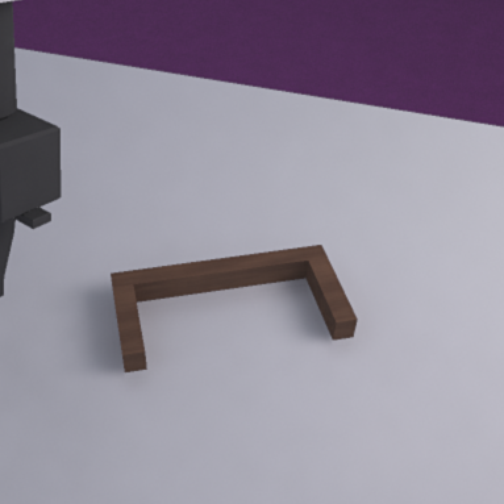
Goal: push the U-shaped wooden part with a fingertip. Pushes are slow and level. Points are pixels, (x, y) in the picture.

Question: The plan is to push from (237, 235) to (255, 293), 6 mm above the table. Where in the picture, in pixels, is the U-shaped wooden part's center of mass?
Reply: (225, 290)

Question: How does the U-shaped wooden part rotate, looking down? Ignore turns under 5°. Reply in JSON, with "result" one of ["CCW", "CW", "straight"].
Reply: {"result": "CW"}
